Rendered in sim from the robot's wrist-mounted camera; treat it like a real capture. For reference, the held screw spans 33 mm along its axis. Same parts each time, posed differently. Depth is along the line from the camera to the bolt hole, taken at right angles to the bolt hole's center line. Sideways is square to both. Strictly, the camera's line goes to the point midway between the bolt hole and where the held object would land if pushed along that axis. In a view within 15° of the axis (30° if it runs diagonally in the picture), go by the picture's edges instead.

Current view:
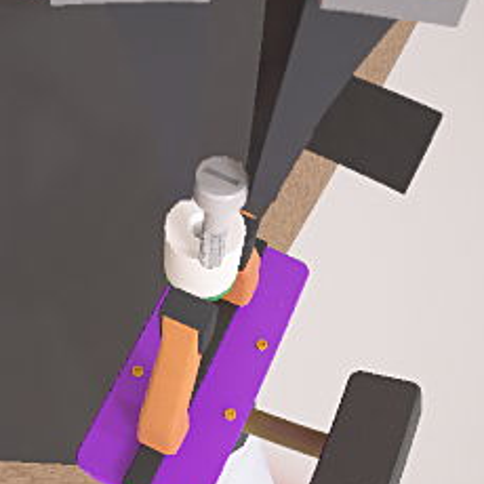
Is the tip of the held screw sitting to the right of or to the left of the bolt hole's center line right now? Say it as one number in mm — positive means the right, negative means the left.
+2

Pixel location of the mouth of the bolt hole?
(204,226)

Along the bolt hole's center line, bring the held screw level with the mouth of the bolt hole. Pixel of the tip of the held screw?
(210,265)

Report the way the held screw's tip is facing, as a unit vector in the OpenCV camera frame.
[0.00, 0.42, 0.91]

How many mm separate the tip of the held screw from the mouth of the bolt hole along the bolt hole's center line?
3 mm

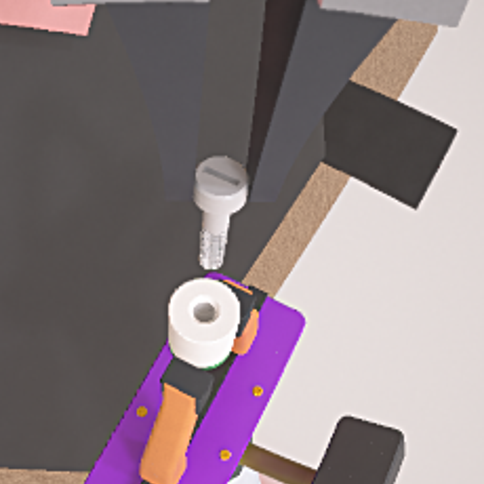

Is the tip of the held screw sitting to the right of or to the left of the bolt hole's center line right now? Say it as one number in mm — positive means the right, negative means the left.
0

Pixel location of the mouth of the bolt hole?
(204,309)

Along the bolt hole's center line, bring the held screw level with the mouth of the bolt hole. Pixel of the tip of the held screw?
(204,309)

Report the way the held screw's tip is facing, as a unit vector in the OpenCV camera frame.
[0.00, 0.42, 0.91]

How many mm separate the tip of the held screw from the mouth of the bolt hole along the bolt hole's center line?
29 mm

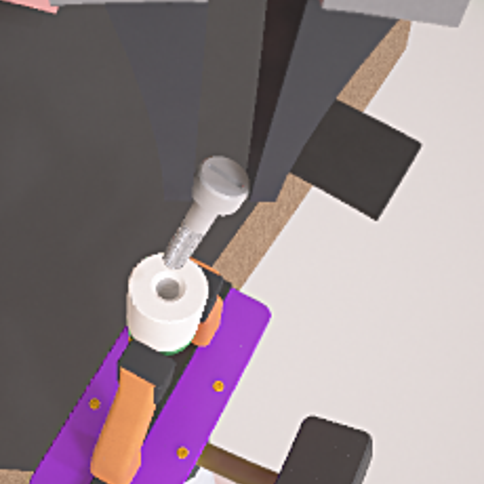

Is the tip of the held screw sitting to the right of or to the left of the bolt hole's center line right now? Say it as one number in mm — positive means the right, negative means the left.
0

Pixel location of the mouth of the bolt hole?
(168,286)

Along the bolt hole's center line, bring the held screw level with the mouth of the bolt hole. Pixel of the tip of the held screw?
(168,286)

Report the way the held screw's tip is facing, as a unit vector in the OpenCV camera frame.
[-0.31, 0.43, 0.85]

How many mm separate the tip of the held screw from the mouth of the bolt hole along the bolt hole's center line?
14 mm

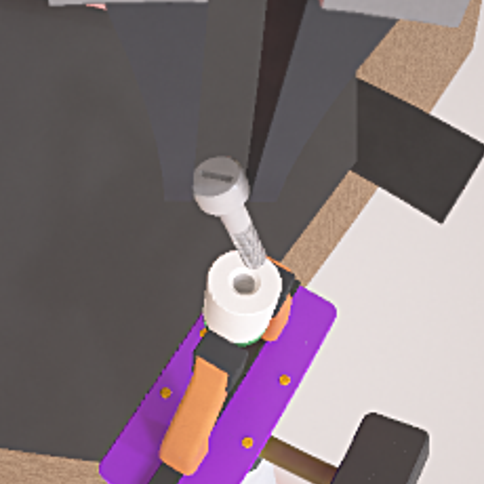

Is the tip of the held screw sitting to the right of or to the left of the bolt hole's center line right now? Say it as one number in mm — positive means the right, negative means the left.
+1

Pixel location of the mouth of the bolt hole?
(244,281)

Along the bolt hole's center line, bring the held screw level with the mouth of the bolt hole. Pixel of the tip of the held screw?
(244,299)

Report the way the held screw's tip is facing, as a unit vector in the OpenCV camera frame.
[0.36, 0.42, 0.83]

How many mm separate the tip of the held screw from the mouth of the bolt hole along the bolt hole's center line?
22 mm

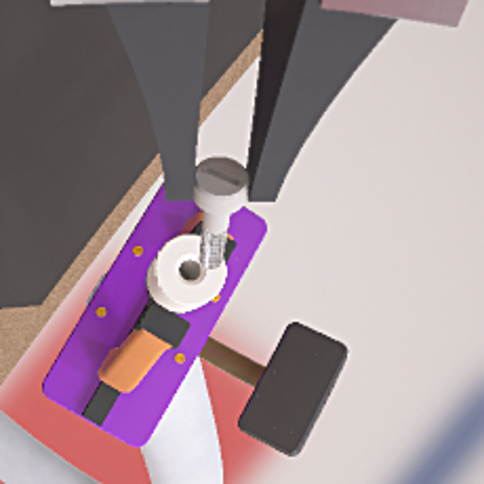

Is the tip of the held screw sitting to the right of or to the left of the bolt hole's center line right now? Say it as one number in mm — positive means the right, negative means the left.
0

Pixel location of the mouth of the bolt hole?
(191,269)

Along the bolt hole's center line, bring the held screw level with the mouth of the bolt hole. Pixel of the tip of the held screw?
(191,276)

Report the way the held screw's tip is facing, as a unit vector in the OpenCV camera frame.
[0.00, 0.42, 0.91]

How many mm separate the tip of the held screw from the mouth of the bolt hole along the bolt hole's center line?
Unclear from nearly end-on: probably 11 to 29 mm. A side view would help.

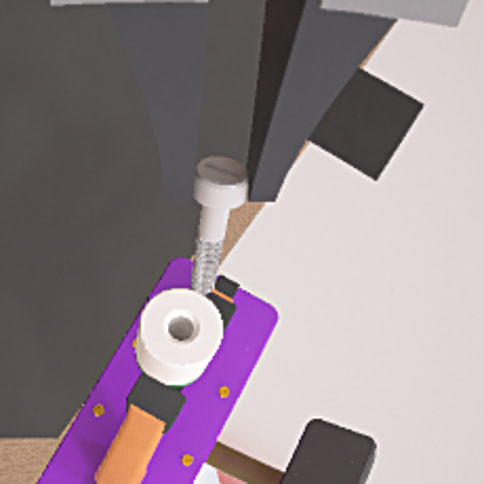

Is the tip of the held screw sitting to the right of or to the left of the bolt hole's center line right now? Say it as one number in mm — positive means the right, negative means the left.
+1

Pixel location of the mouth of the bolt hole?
(181,326)

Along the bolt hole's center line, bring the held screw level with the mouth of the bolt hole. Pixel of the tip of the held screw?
(195,302)

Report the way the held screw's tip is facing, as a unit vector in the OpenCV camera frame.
[-0.08, 0.65, 0.75]

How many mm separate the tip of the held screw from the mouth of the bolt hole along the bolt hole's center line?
12 mm

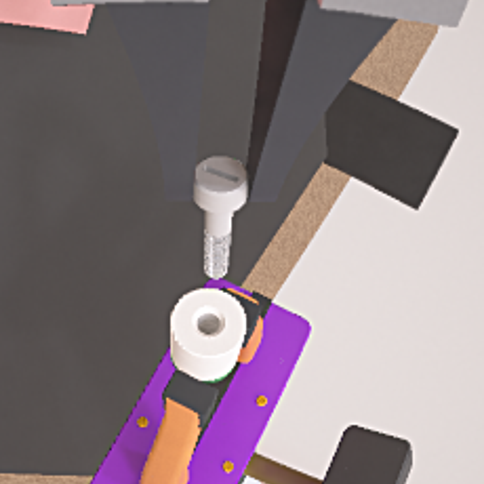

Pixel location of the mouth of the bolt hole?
(208,321)

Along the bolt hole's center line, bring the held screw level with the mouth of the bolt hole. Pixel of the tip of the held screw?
(209,309)

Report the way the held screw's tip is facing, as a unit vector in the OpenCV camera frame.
[0.04, 0.51, 0.86]

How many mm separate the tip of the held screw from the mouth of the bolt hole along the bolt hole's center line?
23 mm

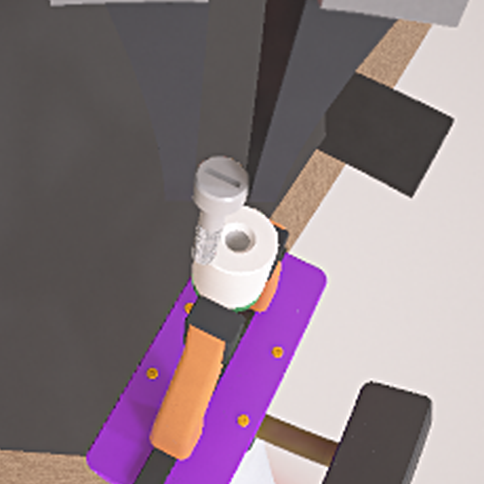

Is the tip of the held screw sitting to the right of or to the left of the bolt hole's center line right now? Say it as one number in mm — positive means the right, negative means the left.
-8

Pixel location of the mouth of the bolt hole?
(237,237)

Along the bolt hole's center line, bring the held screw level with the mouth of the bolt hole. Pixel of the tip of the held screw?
(202,258)

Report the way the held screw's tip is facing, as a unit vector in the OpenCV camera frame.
[-0.06, 0.38, 0.92]

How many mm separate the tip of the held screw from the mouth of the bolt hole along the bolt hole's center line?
2 mm
